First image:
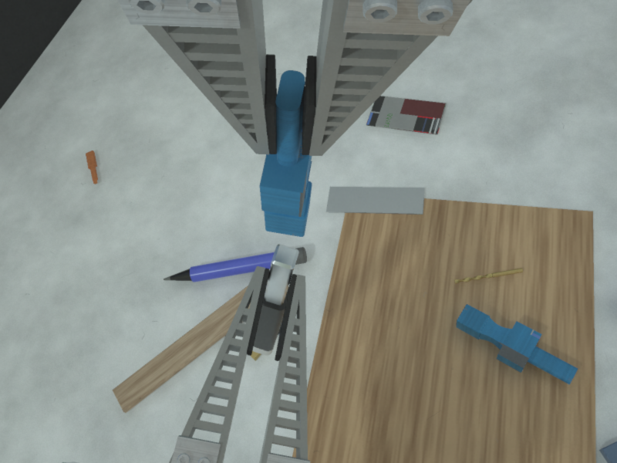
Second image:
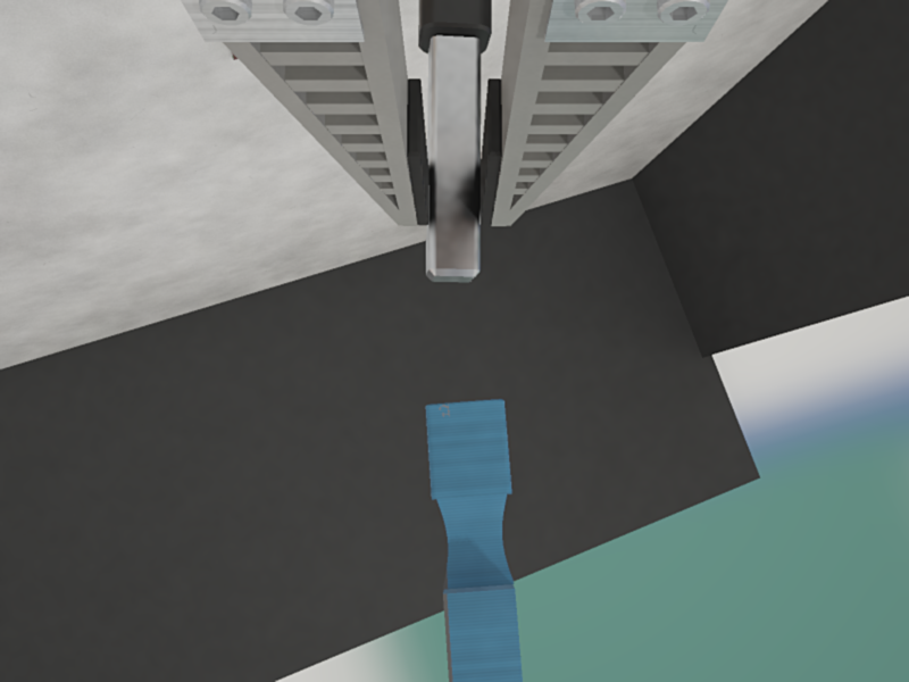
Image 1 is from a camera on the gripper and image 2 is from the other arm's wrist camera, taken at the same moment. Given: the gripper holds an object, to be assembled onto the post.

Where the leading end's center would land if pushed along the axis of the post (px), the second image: [465, 282]
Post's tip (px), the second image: [452, 279]

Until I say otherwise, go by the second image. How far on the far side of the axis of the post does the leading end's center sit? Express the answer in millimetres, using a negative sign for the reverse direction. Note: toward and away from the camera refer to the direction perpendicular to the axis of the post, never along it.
5.0

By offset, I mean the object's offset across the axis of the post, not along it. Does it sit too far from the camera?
Yes.

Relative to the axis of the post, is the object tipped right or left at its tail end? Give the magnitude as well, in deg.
Right, 5°

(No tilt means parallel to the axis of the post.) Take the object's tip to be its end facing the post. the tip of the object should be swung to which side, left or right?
right
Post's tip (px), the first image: [285, 255]
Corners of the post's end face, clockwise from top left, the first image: [279, 245], [296, 250], [291, 265], [274, 260]
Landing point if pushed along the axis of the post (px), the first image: [281, 244]

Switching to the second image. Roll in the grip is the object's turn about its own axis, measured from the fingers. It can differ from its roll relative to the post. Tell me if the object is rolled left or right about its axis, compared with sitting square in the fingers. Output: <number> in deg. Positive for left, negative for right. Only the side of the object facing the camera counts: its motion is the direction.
-9
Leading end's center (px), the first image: [287, 216]
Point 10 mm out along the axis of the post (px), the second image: [452, 327]

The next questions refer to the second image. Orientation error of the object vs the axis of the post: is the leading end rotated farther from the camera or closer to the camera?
Farther

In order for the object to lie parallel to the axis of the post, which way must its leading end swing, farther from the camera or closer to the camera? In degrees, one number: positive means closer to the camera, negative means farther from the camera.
7
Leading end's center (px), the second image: [465, 405]
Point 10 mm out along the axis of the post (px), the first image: [288, 245]
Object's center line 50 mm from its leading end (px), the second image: [483, 657]
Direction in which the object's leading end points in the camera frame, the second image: [-0.07, -0.98, 0.19]

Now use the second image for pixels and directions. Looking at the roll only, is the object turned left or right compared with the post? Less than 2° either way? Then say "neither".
Left

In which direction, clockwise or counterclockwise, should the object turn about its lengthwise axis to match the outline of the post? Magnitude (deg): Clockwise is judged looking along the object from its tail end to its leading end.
Clockwise, 7°

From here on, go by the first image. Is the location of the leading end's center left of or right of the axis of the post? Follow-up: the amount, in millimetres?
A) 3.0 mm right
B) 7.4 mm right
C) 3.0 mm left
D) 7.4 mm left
C

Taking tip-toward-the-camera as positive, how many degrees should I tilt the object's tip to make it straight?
7 degrees

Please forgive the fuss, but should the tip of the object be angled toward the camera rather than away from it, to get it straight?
Yes
